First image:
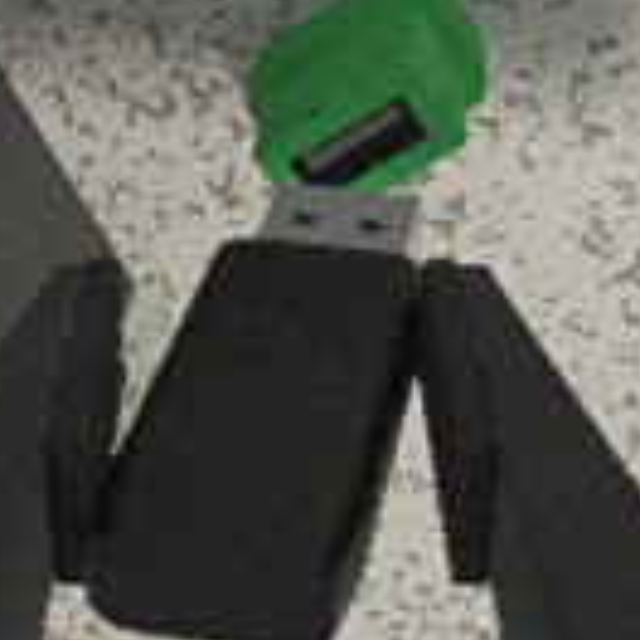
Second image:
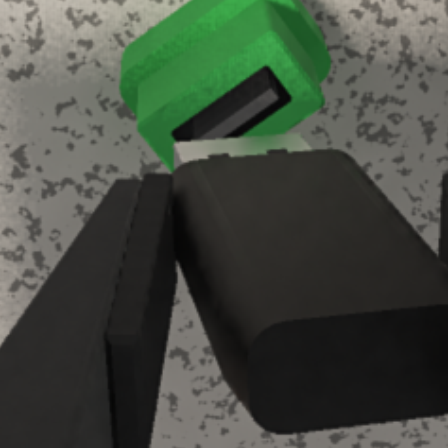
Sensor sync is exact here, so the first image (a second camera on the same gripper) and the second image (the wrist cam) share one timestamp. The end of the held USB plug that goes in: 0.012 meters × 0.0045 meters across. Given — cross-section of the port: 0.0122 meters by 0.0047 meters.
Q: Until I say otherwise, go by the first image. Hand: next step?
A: Tilt the held USB plug's rear end 7° to the right and 5° nearer to the camera, pivoting on its leading end. Turn it 35° anticlockwise, as seen from its rear end. Then slide it straight in.

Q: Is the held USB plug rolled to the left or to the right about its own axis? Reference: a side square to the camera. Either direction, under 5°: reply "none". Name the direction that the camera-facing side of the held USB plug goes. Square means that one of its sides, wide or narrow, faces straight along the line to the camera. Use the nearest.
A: left
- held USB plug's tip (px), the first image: (350, 212)
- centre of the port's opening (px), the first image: (357, 150)
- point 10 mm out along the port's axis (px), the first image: (351, 199)
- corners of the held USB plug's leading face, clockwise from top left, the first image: (278, 180), (423, 195), (421, 243), (279, 228)
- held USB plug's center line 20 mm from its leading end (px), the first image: (299, 350)
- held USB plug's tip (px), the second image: (237, 160)
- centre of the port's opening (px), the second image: (231, 116)
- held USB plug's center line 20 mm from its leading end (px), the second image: (282, 233)
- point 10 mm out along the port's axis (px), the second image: (236, 151)
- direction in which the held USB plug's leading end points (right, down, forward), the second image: [-0.22, -0.35, 0.91]
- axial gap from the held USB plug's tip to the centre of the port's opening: 12.2 mm
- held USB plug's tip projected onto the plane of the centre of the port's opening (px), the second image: (231, 115)
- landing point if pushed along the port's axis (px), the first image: (357, 150)

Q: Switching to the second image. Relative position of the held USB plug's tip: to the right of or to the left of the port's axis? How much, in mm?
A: 0.0 mm

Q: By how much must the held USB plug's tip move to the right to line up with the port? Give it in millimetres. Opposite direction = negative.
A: 0.0
